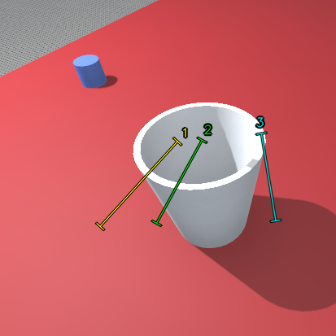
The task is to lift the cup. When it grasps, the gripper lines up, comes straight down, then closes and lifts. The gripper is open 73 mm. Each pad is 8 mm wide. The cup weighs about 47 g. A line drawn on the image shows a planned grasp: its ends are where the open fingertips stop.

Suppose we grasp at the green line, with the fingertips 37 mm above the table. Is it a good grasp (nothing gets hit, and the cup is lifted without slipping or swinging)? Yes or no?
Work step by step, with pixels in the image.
Open fingertips: (156, 223) and (201, 140)
Way in: clear.
The fingers overlap it by 35 mm from their tips.
Width at the pads: 65 mm
Once gripped, the pads press on it about 20° from head-on.
Weight: about 47 g
Center of mass: (207, 186), 17 mm horizontally from the middle of where it's gripped
The pads can hold that.
Answer: Yes
